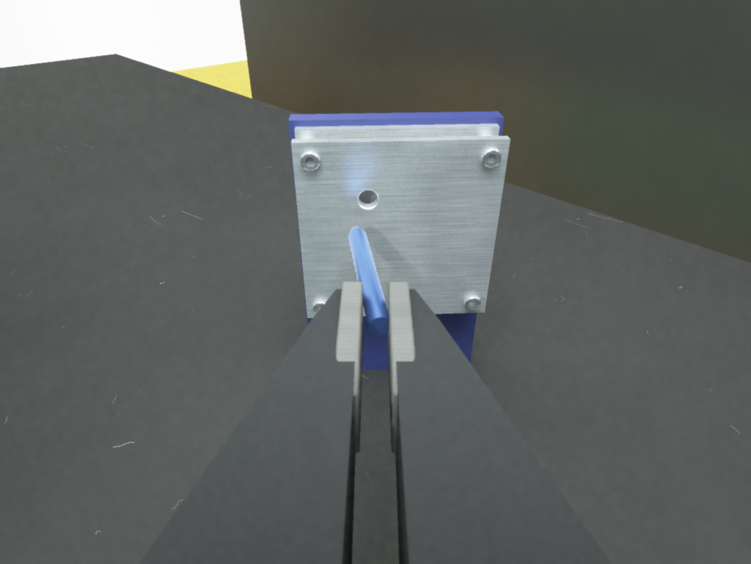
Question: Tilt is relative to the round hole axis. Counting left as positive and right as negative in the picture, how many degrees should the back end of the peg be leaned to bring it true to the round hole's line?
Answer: 6°

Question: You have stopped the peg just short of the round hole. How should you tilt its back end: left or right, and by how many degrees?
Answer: Left, 6°

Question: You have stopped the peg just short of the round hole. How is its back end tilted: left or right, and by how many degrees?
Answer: Right, 6°

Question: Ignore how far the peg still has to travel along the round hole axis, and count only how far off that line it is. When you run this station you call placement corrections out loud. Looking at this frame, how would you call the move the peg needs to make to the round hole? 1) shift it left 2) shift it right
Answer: 2

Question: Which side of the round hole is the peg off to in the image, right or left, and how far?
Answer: Left, 5 mm

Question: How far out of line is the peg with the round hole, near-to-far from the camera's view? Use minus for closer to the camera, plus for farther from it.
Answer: +5 mm

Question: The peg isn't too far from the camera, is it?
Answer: Yes, it is.

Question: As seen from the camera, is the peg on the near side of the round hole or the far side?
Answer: far

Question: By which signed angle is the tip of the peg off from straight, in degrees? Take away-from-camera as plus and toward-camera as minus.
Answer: -2°

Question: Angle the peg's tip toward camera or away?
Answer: away

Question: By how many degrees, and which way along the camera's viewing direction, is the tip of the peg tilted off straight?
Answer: 2° toward the camera
